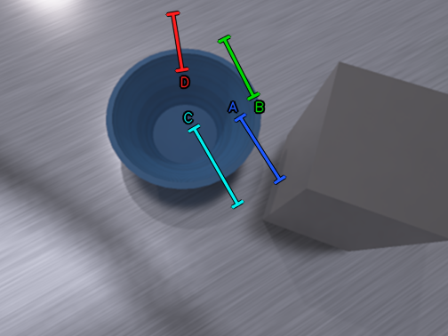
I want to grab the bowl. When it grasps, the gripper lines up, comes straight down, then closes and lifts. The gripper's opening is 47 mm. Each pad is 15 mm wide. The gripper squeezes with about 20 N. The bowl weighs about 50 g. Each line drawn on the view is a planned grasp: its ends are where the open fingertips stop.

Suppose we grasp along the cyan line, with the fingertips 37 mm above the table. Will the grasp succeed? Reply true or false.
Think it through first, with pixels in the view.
Open fingertips: (194, 128) and (237, 204)
Way in: clear.
Between the pads: nothing. They close 3 mm short of it.
Answer: false
